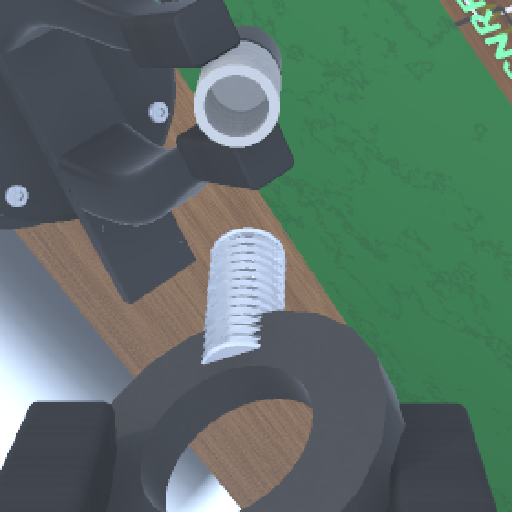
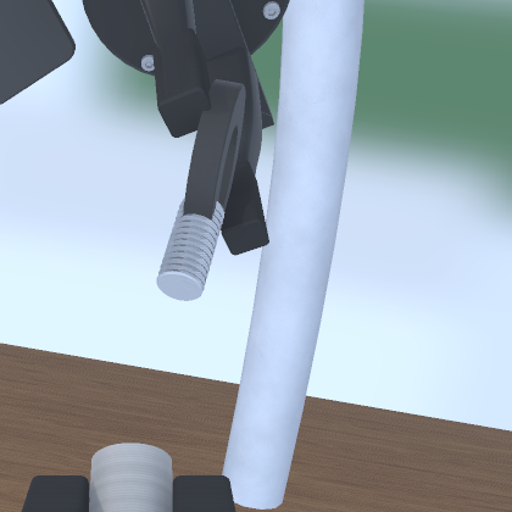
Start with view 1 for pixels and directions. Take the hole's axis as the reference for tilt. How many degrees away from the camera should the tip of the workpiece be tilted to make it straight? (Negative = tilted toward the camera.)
16.1°
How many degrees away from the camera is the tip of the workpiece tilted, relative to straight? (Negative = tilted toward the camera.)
-16.1°
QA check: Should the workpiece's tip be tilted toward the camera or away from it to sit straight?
The tip should be tilted 16.1° away from the camera.
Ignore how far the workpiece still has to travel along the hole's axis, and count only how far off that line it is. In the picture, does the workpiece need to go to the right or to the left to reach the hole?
It needs to go to the left.
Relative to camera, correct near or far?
Near
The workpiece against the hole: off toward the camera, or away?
away
